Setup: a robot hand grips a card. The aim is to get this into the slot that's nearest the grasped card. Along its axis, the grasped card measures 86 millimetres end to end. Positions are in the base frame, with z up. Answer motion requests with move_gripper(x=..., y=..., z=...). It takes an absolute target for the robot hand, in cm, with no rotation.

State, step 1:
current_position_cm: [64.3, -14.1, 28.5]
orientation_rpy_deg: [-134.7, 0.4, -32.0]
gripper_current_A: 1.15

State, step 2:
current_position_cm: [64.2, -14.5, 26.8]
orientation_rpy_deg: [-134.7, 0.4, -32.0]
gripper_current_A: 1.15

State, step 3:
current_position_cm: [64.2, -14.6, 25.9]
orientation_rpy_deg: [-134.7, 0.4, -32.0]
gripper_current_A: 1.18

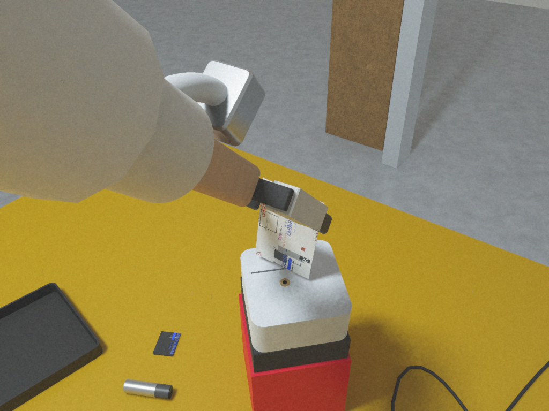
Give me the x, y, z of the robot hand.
[64.2, -14.6, 25.9]
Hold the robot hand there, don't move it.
move_gripper(x=64.2, y=-14.6, z=25.9)
